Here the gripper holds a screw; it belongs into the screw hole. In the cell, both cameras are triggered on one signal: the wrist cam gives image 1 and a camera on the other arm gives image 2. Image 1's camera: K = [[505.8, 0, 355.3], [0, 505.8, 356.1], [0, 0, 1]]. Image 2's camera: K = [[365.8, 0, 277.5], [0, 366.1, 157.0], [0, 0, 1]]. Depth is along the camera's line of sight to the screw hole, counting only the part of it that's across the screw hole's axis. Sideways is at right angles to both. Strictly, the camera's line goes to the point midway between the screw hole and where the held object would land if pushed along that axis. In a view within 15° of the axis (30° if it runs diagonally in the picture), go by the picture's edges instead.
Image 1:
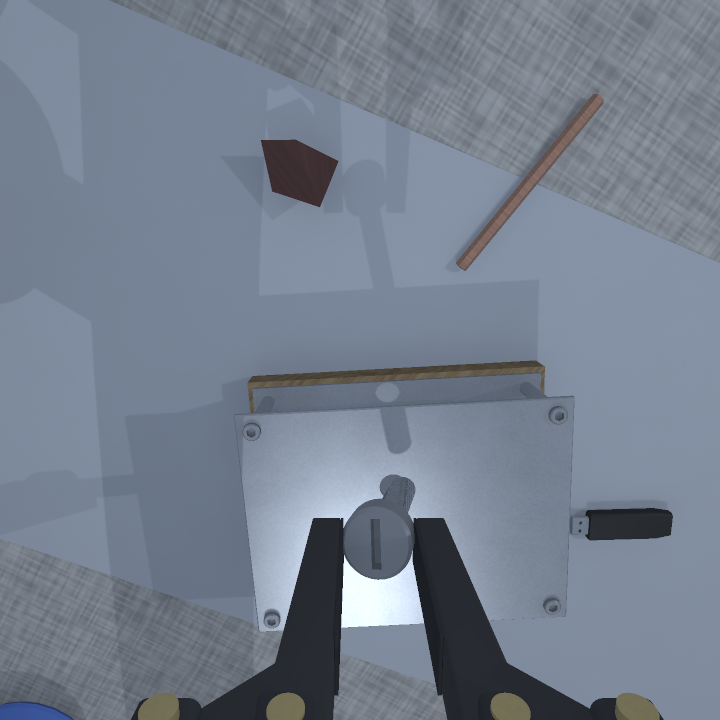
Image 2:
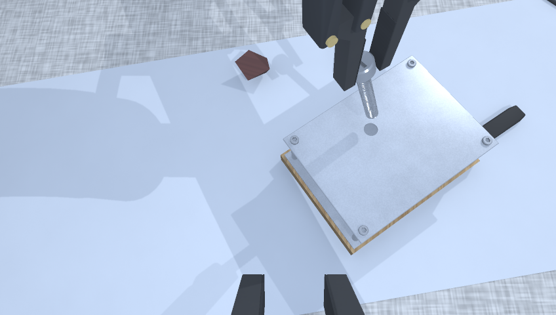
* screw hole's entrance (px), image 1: (393, 486)
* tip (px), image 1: (402, 489)
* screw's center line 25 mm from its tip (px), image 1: (392, 510)
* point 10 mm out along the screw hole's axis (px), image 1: (395, 501)
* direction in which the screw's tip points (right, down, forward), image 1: [0.20, 0.03, 0.98]
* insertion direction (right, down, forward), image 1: [0.00, -0.22, 0.98]
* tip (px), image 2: (372, 113)
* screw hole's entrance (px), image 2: (370, 129)
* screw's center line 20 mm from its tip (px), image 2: (367, 95)
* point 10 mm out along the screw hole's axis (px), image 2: (373, 122)
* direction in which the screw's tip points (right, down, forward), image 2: [0.34, 0.42, 0.84]
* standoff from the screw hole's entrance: 12 mm
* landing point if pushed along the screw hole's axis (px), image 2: (368, 121)
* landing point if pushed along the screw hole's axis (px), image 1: (399, 472)

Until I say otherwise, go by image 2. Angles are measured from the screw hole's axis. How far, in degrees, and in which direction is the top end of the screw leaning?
18° to the left

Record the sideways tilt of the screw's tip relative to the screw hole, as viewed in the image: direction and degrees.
Right, 18°

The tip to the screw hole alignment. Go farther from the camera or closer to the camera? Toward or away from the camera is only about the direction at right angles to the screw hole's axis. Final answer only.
closer

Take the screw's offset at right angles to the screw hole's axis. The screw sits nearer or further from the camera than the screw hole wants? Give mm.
Further, 5 mm.
